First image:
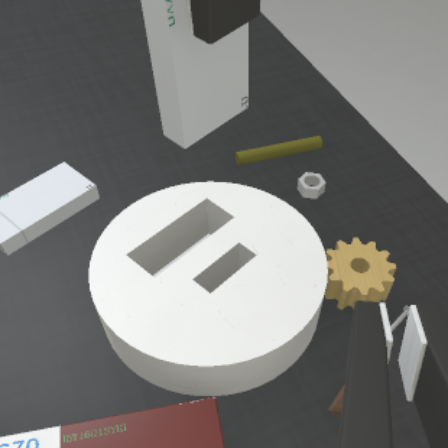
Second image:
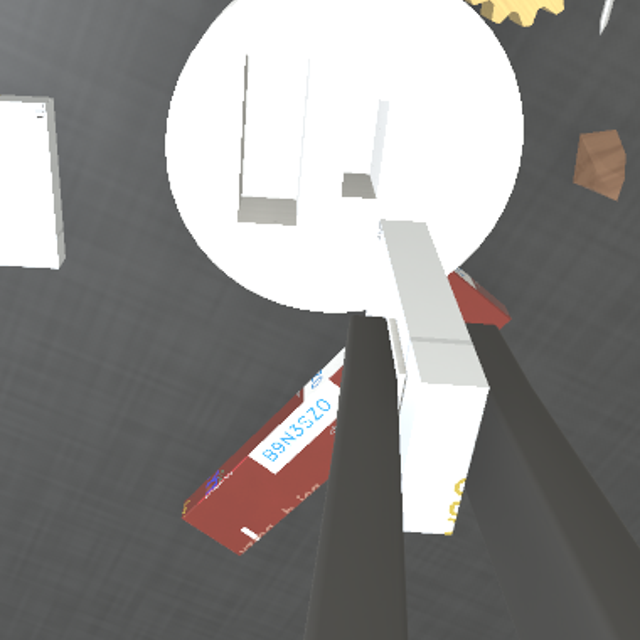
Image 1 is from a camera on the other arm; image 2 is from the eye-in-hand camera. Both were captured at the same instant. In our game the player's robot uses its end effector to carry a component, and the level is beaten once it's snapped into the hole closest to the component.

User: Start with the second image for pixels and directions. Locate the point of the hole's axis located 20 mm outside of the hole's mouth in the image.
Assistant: (369, 167)
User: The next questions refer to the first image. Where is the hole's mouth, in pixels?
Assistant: (225, 266)
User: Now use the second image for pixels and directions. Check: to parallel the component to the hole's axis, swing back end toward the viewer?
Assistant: Yes
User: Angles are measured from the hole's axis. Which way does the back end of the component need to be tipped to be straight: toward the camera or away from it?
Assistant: The back end needs to be tipped toward the camera.
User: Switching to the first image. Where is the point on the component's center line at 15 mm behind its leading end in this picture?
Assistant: (204, 82)
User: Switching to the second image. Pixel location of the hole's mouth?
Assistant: (364, 150)
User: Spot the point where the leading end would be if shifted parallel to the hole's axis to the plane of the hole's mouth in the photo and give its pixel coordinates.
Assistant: (363, 171)
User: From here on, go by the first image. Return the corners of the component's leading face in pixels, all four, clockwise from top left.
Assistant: (163, 135), (227, 95), (248, 107), (185, 149)
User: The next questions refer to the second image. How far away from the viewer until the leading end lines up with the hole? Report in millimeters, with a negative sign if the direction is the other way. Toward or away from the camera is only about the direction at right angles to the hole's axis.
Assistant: -7
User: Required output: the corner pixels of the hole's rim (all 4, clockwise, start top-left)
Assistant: (351, 98), (390, 100), (376, 199), (340, 196)
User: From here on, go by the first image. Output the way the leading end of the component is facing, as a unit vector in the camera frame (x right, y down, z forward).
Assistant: [-0.04, 0.55, 0.84]
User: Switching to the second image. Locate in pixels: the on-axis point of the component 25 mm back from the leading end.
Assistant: (405, 334)
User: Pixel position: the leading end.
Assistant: (392, 281)
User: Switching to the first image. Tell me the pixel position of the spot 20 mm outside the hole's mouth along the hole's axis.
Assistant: (224, 240)
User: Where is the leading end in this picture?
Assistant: (207, 120)
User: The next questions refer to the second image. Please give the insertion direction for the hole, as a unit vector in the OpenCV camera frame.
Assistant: [0.07, -0.47, 0.88]
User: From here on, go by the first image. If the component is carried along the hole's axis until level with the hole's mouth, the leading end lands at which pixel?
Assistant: (215, 275)
